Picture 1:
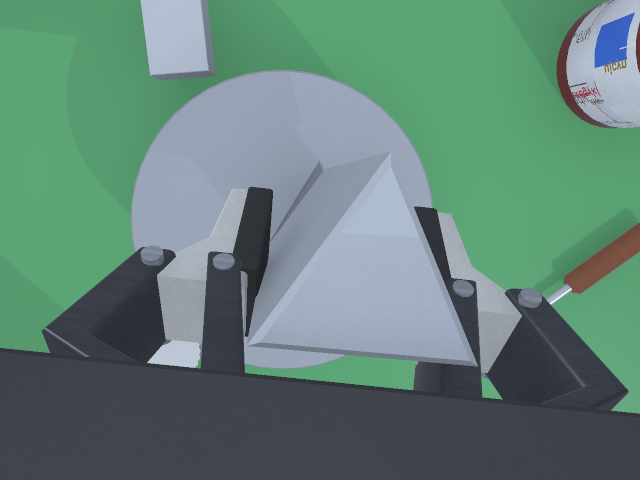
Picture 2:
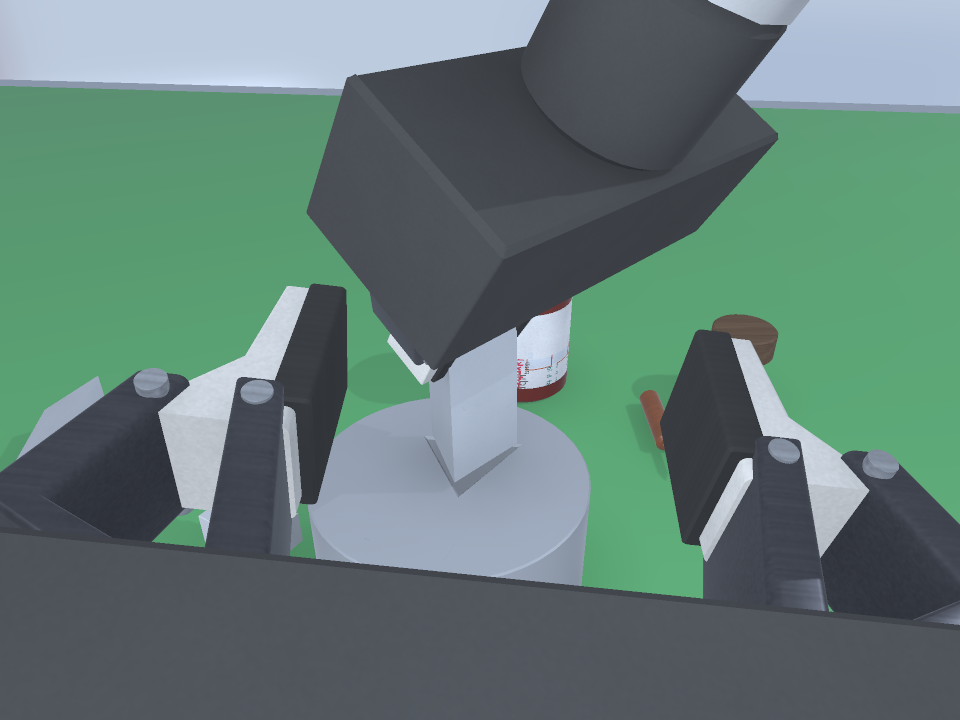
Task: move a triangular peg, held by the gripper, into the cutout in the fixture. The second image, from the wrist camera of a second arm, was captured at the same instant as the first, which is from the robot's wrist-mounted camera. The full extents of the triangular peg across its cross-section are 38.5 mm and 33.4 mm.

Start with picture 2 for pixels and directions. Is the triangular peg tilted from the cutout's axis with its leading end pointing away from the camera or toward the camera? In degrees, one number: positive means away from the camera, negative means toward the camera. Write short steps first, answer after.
If it were straight, the triangular peg would be seen about 52° from end-on
It's seen about 57° from end-on
Its back end leans 57 - 52 = 5° away from the camera, so its leading end points toward the camera
Answer: -5

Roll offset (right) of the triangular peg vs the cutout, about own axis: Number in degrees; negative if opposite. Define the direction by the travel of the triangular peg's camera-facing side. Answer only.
-5

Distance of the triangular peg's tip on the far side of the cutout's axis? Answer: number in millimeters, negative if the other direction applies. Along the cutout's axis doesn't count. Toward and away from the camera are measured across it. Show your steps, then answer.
Leading end at (468, 454), cutout at (468, 457)
Gap along the axis ≈ 1.6 mm
Pushed straight in, it lands at (468, 457)
Its miss has a component of 0.0 px toward the camera
Scale that way ≈ 1.46 px/mm
Offset = 0.0 / 1.46 = 0.0 mm
Answer: 0.0

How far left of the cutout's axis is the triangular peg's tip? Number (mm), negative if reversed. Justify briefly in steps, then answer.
Leading end at (468, 454), cutout at (468, 457)
Gap along the axis ≈ 1.6 mm
Pushed straight in, it lands at (468, 457)
Its miss has a component of 0.0 px right
Scale that way ≈ 2.32 px/mm
Offset = 0.0 / 2.32 = 0.0 mm
Answer: 0.0

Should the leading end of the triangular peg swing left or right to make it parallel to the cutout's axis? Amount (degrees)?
left, 1 deg
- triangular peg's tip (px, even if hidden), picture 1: (317, 227)
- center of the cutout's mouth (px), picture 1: (317, 226)
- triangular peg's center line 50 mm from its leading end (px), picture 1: (331, 242)
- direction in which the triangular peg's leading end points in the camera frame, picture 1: [-0.08, -0.10, 0.99]
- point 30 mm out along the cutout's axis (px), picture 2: (467, 400)
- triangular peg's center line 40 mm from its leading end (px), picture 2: (464, 372)
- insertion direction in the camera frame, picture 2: [0.00, 0.86, 0.52]
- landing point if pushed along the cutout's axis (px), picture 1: (317, 226)

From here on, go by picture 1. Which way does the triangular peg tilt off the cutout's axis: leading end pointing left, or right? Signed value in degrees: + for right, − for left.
-3

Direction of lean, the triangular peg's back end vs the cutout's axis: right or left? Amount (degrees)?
right, 3 deg

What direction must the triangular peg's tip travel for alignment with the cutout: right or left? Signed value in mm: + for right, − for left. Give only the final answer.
0.0
